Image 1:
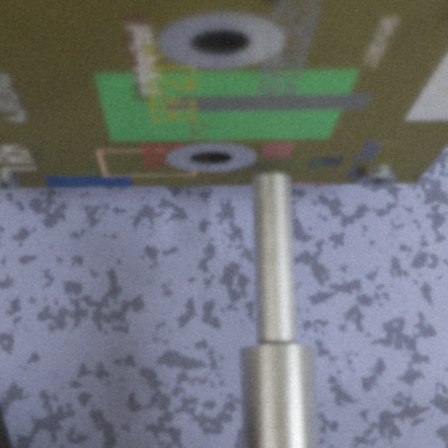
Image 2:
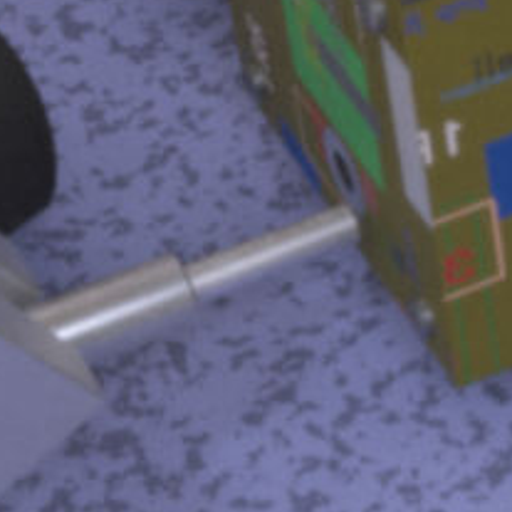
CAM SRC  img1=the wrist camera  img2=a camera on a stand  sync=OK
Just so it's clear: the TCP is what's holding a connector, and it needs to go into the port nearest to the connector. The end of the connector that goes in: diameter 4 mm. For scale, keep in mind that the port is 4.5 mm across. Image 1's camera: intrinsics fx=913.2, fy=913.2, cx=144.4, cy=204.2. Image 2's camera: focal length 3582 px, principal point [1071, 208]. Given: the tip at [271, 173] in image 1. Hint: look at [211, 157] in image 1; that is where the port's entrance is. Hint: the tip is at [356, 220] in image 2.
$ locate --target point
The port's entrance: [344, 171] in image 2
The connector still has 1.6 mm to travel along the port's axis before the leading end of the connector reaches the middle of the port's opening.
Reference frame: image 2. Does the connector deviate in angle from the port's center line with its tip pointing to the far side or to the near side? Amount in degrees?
0.0°

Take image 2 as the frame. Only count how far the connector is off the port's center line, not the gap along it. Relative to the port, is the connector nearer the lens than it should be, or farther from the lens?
Nearer
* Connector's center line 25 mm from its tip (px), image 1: [279, 421]
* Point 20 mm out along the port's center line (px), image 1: [214, 352]
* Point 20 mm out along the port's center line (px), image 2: [152, 245]
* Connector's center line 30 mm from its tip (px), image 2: [62, 335]
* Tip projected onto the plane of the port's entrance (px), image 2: [371, 214]
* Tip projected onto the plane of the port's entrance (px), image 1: [270, 159]

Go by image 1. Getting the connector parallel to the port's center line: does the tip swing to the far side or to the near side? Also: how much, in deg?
0.0°
